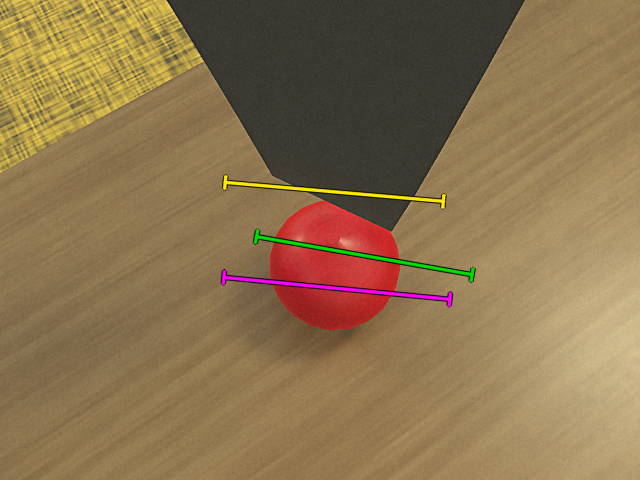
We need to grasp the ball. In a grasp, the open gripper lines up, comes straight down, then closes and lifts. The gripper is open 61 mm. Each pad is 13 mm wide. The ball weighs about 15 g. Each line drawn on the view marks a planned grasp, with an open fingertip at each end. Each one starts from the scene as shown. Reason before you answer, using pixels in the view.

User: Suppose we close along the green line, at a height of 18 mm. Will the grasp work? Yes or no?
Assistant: Open fingertips: (256, 236) and (472, 274)
Way in: clear.
The fingers overlap it by 18 mm from their tips.
Width at the pads: 35 mm
Once gripped, the pads press on it head-on.
Weight: about 15 g
Center of mass: (334, 264), 4 mm horizontally from the middle of where it's gripped
The pads can hold that.
Answer: Yes

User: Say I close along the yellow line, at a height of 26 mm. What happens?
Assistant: Open fingertips: (225, 182) and (443, 201)
Way in: clear.
The fingers overlap it by 6 mm from their tips.
They meet a corner or a slope.
That's too steep for friction to hold.
Answer: It slips out as the fingers close.
